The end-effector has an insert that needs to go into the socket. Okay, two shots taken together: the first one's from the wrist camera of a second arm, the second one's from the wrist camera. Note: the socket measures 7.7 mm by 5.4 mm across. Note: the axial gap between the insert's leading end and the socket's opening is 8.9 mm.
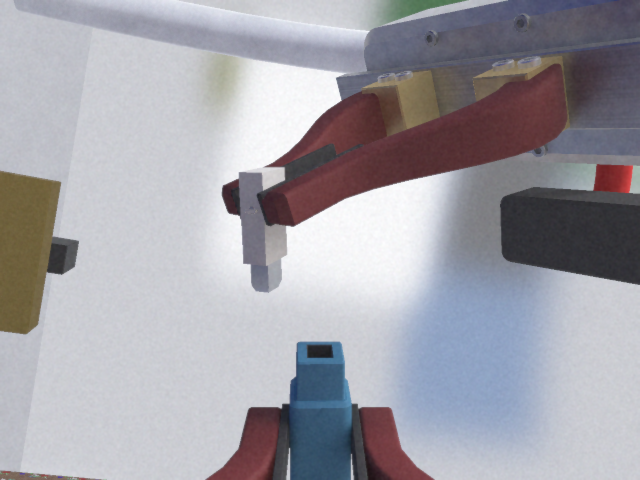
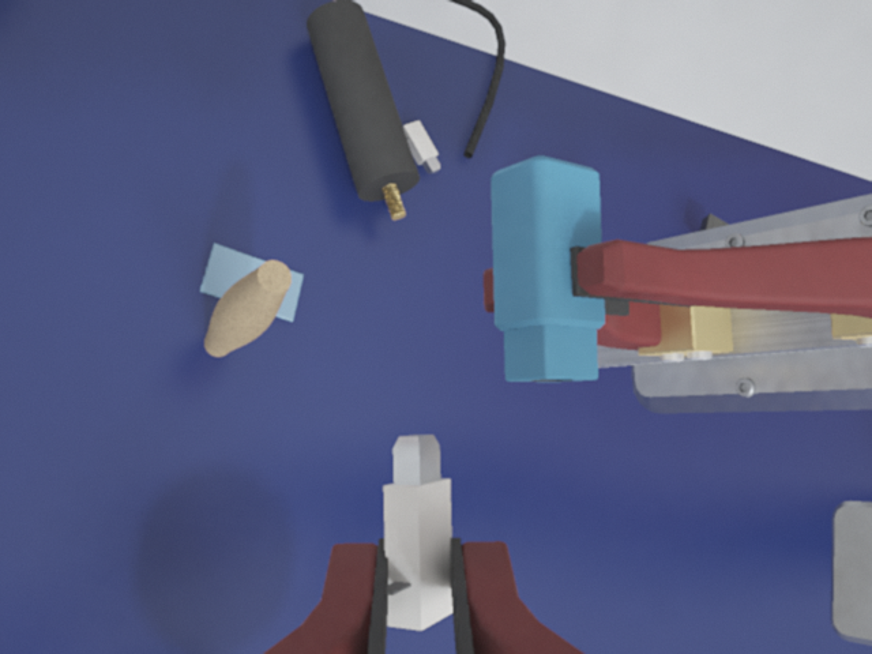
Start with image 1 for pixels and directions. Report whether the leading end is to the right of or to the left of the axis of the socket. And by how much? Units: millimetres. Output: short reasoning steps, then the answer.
Leading end at (267, 289), socket at (319, 351)
Gap along the axis ≈ 8.9 mm
Pushed straight in, it lands at (267, 322)
Its miss has a component of 51.4 px to the left
Scale that way ≈ 4.23 px/mm
Offset = 51.4 / 4.23 = 12.2 mm
Final answer: left, 12.2 mm

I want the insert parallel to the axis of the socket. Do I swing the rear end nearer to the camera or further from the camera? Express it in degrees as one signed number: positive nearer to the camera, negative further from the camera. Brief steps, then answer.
If it were straight, the insert would be seen about 74° from end-on
It's seen about 73° from end-on
Its rear end leans 74 - 73 = 1° nearer to the camera, so its leading end points further from the camera
Final answer: -1

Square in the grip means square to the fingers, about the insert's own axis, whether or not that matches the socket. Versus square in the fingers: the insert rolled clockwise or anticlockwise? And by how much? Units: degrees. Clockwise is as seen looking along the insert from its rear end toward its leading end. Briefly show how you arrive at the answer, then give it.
Across its leading end, its midline runs from (260, 288) to (273, 289)
Square in the fingers, that would run from (263, 287) to (271, 290)
So it's rolled about 29° anticlockwise
Final answer: anticlockwise, 29°

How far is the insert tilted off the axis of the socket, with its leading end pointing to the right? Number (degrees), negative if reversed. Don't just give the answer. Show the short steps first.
Leading end at (267, 289)
20 mm back along its center line: (263, 210)
If it were straight, that would be at (265, 209)
The difference has a component of 2.0 px to the left
At about 4.13 px/mm, that's 2.0 / 4.13 = 0.5 mm
Its rear end leans asin(0.5 / 20) = 1° that way, so its leading end points to the right
Final answer: 1

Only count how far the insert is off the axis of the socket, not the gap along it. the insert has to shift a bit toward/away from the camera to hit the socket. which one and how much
toward, 19.7 mm

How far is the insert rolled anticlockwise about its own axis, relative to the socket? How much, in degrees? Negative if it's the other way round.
-25

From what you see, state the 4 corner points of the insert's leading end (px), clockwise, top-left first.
(255, 291), (265, 285), (278, 286), (268, 292)

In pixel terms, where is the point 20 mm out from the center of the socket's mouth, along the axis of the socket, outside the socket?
(319, 262)

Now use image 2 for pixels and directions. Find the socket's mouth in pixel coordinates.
(551, 380)

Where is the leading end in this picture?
(416, 435)

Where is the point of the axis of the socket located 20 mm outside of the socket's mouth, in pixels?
(555, 500)

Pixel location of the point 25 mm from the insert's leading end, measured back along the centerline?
(420, 589)

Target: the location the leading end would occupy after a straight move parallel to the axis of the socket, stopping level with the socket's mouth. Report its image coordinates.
(415, 382)
